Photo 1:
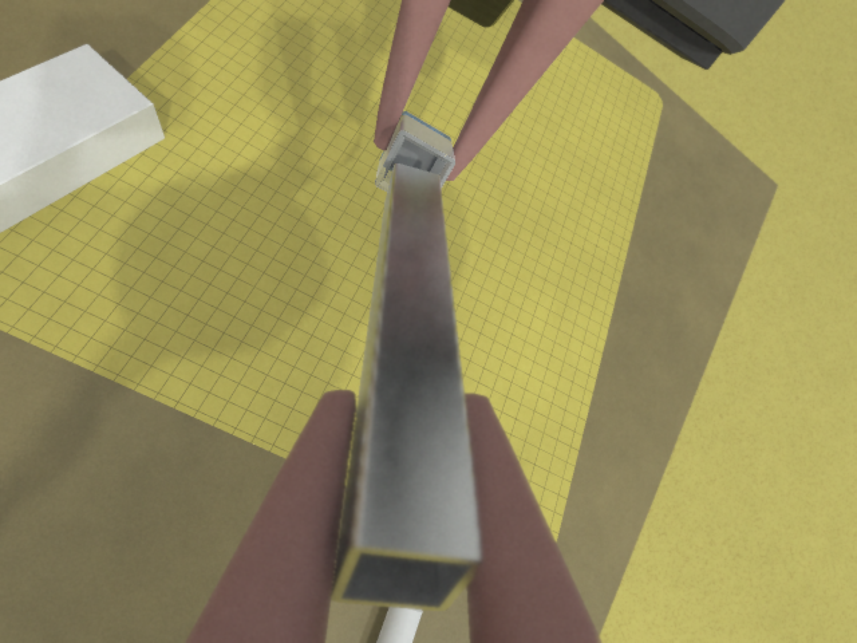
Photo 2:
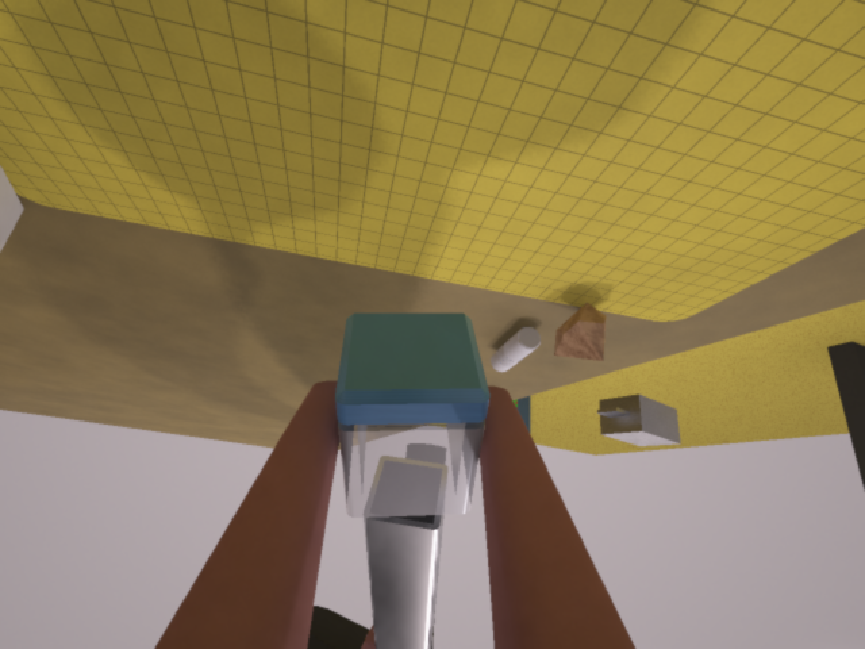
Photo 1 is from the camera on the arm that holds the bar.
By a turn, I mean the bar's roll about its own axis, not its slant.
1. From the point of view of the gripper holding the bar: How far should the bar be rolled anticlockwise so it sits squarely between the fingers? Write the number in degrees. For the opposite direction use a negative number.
13

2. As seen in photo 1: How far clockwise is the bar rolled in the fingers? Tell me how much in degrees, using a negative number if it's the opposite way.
13

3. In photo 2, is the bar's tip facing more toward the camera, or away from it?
Toward

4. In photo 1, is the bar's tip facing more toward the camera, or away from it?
Away

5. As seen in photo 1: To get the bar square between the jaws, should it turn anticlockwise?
Yes
